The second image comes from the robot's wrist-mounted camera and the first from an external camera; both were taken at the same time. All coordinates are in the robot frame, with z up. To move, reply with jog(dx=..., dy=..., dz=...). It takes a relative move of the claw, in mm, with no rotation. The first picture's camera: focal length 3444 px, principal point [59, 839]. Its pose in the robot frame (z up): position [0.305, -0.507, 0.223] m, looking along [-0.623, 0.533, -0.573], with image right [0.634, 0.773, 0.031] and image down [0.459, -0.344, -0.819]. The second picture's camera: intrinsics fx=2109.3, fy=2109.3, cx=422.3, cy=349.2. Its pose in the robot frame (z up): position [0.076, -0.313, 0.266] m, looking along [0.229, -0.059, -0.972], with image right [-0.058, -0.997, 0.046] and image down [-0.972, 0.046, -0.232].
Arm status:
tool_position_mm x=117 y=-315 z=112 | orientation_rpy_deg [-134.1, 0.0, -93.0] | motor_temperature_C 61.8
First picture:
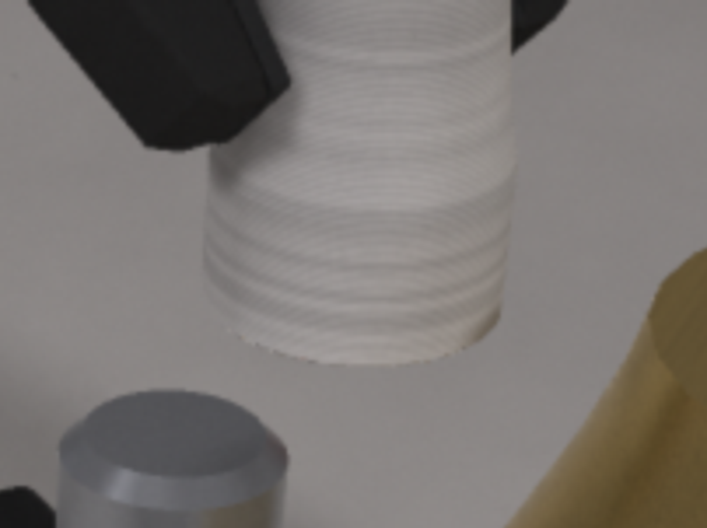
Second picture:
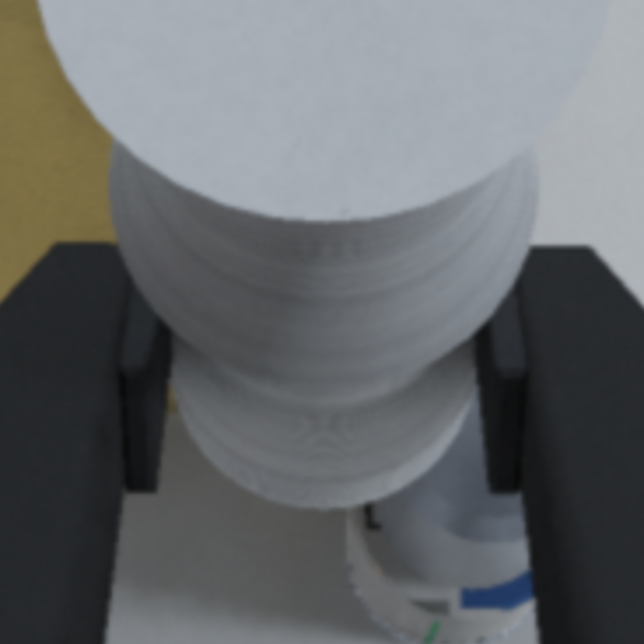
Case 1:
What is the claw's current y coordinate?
-315 mm
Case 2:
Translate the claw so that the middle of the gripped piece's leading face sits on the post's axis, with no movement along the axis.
jog(dx=-5, dy=-15, dz=0)
